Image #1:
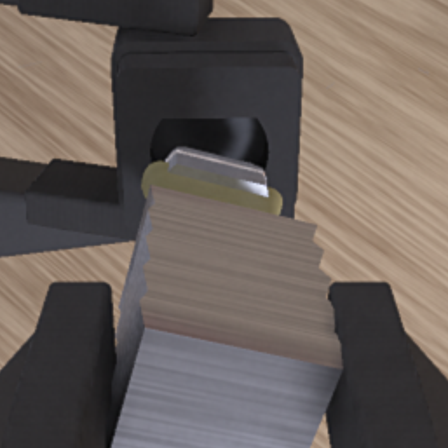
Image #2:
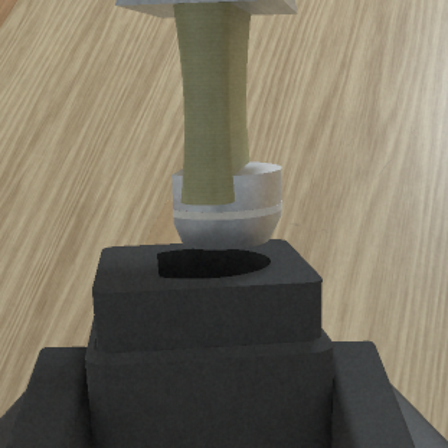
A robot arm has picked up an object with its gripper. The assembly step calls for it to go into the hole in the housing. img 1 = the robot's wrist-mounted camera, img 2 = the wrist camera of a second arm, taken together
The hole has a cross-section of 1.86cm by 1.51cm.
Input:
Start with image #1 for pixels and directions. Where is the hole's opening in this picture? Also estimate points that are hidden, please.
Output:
[209, 153]
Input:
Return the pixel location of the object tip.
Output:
[211, 176]
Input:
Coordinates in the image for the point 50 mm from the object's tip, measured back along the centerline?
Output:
[220, 370]
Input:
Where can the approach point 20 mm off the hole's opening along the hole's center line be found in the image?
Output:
[214, 210]
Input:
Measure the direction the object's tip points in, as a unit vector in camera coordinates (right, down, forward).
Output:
[-0.04, -0.50, 0.86]
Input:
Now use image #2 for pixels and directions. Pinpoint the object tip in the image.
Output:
[220, 239]
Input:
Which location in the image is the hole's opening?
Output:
[201, 262]
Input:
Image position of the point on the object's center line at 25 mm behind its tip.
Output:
[215, 35]
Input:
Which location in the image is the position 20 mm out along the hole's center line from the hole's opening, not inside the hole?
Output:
[195, 105]
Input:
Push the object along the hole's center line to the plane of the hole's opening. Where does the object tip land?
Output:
[220, 260]
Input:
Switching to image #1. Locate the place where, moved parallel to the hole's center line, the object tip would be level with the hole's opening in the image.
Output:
[211, 169]
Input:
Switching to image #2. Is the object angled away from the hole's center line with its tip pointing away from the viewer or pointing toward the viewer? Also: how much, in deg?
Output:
Away, 1°
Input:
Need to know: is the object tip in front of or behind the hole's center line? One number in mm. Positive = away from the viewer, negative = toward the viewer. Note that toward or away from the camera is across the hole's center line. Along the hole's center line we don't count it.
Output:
0
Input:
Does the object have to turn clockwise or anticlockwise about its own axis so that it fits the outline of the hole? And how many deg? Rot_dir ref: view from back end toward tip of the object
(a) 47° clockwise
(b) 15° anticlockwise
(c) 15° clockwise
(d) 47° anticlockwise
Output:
b
